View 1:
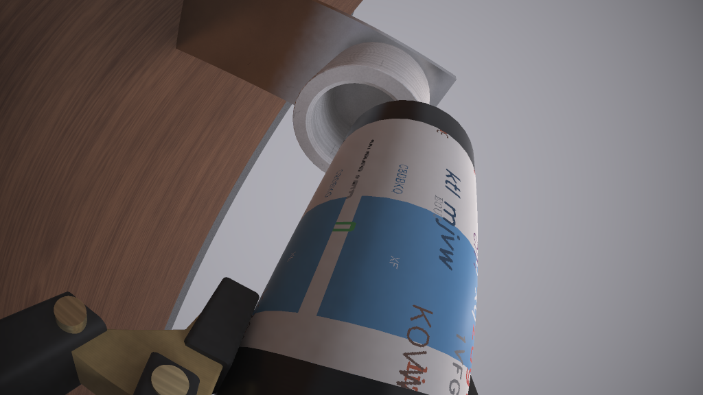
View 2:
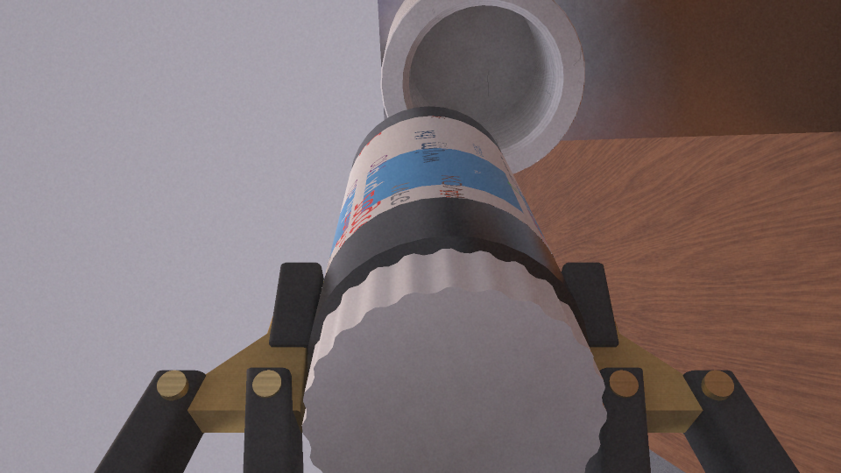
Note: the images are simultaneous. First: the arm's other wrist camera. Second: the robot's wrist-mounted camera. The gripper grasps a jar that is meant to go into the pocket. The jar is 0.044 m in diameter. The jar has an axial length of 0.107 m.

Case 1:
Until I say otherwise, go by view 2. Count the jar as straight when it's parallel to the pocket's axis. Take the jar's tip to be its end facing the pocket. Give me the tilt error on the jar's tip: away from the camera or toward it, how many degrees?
Away from the camera, 2°

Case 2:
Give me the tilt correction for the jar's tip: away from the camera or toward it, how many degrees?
Toward the camera, 2°

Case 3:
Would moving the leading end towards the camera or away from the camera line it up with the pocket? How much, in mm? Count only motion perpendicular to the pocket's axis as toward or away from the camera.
towards, 17.0 mm

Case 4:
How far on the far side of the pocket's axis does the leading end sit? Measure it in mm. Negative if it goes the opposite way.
17.0

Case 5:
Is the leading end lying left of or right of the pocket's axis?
left

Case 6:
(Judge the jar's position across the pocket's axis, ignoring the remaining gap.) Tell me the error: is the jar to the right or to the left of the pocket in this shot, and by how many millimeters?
To the left, 21.5 millimeters

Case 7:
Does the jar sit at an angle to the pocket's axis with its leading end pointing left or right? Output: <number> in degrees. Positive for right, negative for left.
-1
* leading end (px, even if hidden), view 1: [409, 156]
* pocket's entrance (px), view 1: [357, 132]
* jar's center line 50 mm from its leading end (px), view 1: [378, 284]
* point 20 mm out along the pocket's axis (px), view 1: [345, 155]
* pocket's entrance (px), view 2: [483, 83]
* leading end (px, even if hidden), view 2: [428, 182]
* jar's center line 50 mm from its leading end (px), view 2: [436, 254]
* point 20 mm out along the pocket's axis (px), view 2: [489, 99]
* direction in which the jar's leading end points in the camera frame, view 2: [-0.03, -0.38, 0.92]
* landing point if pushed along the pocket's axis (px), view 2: [426, 149]
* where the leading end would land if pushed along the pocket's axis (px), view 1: [415, 118]
